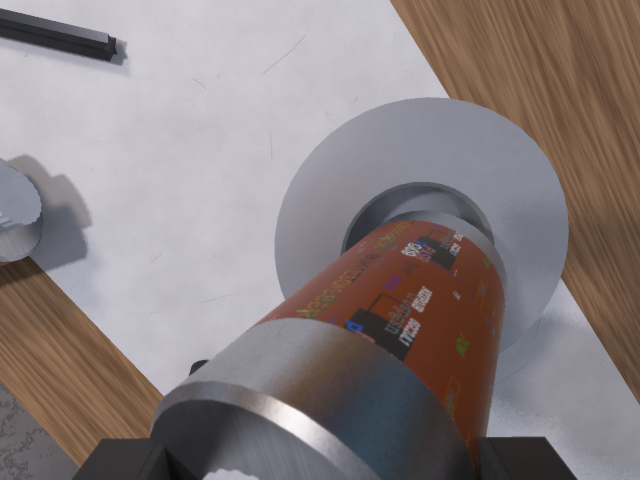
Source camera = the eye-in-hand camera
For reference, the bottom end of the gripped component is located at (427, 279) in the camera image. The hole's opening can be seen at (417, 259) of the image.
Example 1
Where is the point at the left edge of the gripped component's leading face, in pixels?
(364, 266)
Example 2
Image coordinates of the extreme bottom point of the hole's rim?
(413, 325)
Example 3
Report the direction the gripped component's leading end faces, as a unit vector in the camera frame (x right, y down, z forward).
[0.47, -0.30, 0.83]
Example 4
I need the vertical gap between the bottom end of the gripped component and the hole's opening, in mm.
16 mm
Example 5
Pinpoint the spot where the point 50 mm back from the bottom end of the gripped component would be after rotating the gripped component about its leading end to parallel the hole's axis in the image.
(472, 335)
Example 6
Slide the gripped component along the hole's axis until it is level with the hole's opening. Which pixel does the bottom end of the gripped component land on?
(418, 268)
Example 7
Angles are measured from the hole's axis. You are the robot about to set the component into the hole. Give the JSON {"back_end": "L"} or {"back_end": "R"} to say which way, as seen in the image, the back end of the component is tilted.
{"back_end": "L"}
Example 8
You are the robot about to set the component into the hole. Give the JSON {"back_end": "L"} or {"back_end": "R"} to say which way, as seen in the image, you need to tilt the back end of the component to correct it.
{"back_end": "R"}
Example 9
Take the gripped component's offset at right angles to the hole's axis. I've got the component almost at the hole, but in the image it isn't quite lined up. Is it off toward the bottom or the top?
bottom
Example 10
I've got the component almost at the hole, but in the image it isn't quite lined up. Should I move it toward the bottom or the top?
top
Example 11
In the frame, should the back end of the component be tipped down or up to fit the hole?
up
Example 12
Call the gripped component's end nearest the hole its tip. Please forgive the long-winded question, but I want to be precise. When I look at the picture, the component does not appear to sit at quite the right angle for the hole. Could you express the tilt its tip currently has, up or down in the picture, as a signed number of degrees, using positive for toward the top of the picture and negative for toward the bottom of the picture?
+5°
